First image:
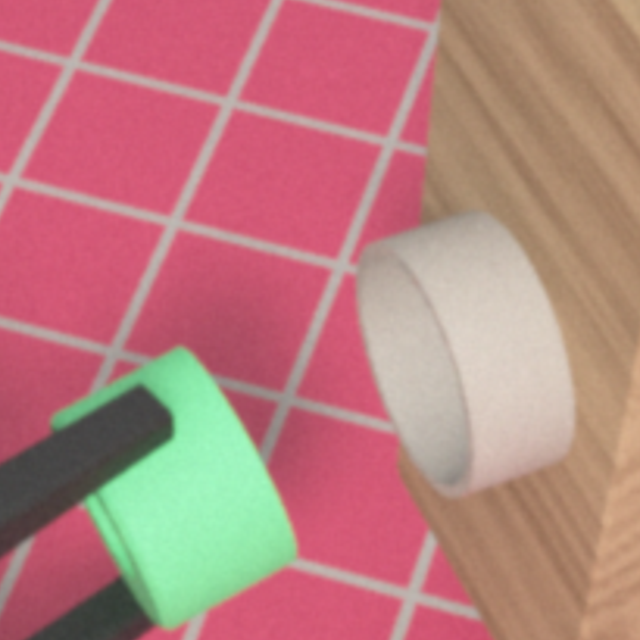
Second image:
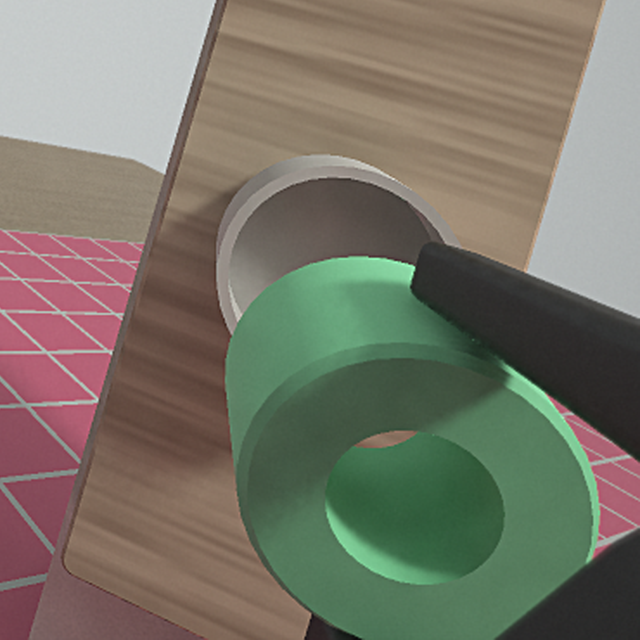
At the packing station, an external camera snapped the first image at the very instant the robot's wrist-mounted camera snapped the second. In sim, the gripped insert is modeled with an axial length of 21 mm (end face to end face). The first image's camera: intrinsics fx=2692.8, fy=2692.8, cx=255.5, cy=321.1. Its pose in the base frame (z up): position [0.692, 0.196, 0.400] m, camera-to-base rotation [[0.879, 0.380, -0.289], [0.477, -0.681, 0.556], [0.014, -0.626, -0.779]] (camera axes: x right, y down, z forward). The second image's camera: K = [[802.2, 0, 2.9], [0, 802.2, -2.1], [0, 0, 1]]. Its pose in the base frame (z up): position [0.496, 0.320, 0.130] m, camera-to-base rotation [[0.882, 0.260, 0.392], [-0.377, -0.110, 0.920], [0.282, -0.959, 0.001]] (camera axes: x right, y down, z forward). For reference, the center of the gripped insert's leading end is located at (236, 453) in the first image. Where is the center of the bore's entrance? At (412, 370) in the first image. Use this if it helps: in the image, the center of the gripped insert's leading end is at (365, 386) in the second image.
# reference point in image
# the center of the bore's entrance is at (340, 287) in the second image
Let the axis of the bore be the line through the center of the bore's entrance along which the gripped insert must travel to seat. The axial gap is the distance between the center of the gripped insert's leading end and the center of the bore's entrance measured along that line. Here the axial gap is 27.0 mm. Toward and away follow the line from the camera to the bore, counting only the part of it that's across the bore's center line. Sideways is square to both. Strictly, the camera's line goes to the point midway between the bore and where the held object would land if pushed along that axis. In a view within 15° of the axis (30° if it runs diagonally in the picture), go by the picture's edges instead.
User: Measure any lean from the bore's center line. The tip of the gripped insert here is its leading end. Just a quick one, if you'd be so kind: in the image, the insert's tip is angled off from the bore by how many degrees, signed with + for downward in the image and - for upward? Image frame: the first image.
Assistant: -10°
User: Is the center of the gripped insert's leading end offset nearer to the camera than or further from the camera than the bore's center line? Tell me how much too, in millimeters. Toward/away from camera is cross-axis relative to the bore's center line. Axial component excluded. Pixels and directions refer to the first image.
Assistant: 4 mm further
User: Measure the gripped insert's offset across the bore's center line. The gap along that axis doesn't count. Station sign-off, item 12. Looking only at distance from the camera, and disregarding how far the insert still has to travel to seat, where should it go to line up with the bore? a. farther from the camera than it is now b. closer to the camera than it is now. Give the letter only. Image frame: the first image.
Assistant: b
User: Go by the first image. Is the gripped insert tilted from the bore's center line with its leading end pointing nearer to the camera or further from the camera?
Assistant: Nearer
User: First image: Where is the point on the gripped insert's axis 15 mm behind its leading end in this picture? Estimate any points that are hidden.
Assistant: (141, 505)
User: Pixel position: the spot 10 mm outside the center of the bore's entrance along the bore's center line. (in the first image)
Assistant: (348, 392)
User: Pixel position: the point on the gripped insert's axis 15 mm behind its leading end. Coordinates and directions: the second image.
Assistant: (397, 468)
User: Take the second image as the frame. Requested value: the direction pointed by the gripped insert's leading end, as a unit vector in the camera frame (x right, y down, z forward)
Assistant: [0.21, -0.12, 0.97]
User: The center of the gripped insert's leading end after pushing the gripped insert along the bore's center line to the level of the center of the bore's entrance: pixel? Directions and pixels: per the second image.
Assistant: (332, 318)
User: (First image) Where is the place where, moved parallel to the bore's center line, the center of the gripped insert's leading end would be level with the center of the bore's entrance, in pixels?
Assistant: (411, 393)
